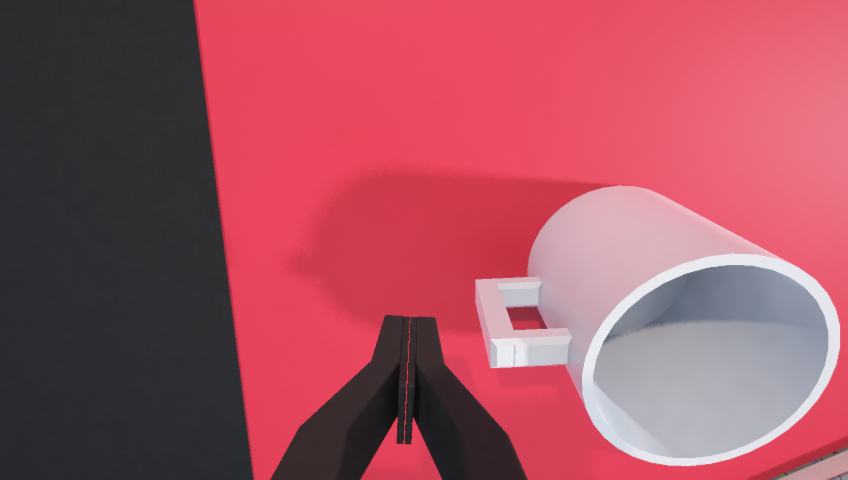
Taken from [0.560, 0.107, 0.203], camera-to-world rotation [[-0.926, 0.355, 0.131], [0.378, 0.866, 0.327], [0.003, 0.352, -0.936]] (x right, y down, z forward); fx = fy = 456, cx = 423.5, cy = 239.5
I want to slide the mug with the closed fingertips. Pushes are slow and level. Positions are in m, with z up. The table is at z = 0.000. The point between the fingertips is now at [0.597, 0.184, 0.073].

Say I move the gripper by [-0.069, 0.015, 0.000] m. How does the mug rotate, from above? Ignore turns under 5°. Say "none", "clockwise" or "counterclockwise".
clockwise
